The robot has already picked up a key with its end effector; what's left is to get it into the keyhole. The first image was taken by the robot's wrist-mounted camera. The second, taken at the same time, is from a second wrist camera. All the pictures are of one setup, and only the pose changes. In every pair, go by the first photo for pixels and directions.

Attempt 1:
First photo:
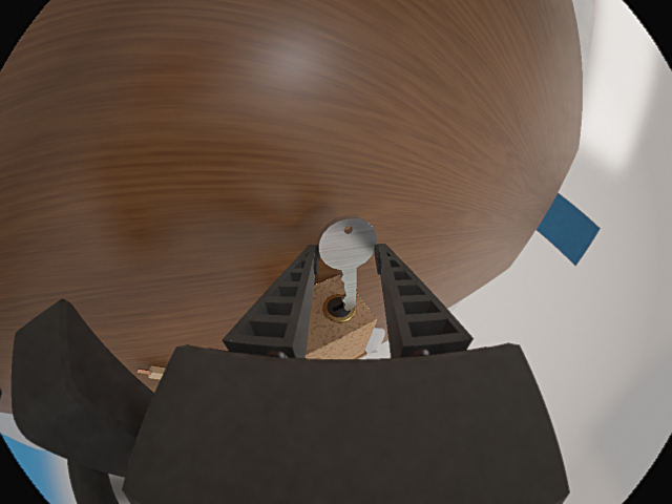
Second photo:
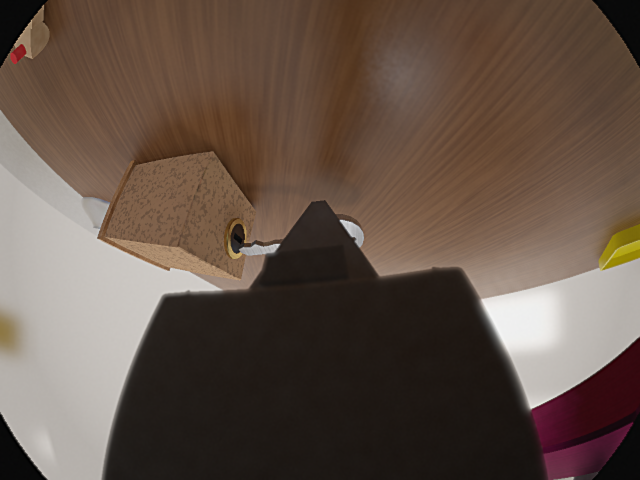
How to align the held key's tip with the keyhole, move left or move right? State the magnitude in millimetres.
5.3 mm left
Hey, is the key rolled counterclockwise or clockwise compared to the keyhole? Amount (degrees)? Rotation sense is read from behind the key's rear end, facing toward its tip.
18° clockwise
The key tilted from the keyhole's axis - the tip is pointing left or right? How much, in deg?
6° right
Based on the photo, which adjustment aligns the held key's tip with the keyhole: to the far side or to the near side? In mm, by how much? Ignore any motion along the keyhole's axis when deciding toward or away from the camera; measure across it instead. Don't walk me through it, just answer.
0.6 mm to the far side
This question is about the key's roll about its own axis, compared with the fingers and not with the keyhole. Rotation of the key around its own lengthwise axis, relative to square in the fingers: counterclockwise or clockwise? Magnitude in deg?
14° counterclockwise
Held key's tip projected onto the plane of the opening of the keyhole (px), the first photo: [348, 309]

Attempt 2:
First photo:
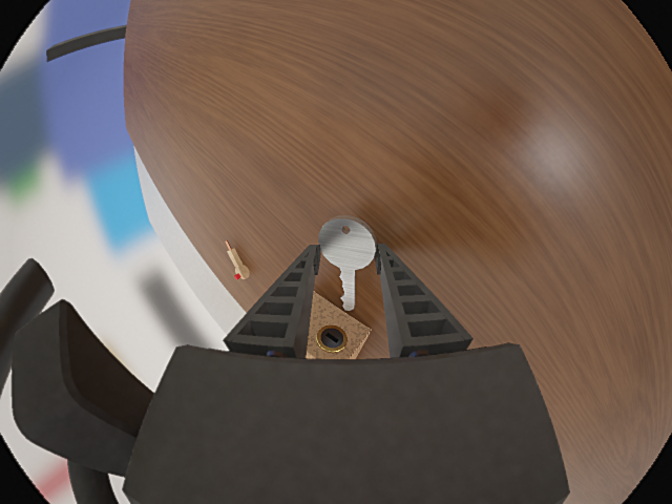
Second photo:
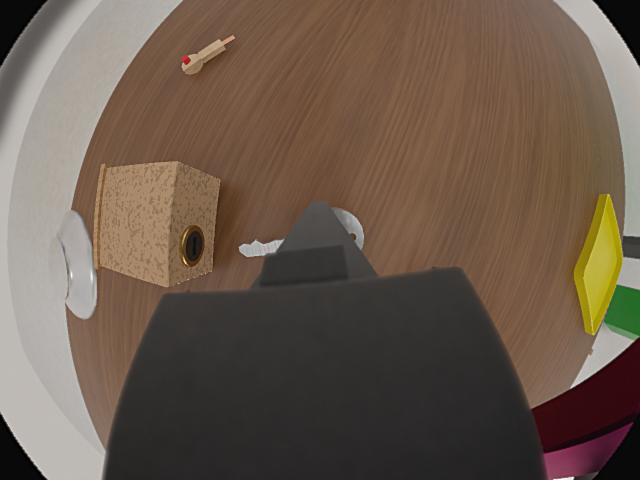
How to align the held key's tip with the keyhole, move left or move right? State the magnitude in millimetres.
3.8 mm left
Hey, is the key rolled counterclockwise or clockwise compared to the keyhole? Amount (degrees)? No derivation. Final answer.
16° counterclockwise
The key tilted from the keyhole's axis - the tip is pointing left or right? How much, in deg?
12° right
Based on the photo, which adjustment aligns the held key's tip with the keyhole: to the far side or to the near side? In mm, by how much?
10.7 mm to the near side
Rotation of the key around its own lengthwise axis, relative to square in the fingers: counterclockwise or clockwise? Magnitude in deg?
17° clockwise
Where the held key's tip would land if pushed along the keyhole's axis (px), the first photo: [342, 325]

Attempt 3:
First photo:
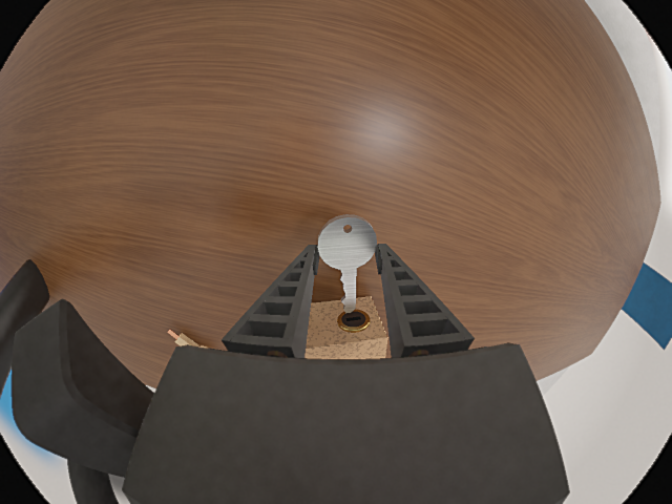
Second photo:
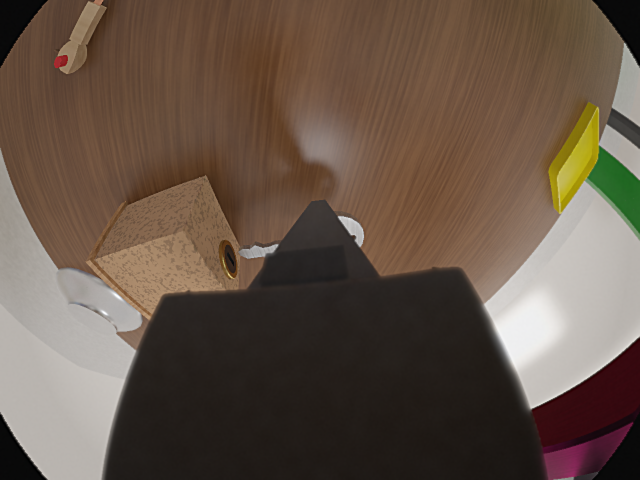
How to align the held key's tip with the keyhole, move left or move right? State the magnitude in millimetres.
3.1 mm right
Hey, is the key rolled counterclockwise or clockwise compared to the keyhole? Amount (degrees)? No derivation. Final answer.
2° clockwise
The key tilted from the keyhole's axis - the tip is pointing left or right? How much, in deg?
1° left
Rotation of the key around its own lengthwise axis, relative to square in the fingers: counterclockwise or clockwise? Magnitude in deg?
7° counterclockwise
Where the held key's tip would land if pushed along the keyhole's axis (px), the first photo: [348, 319]
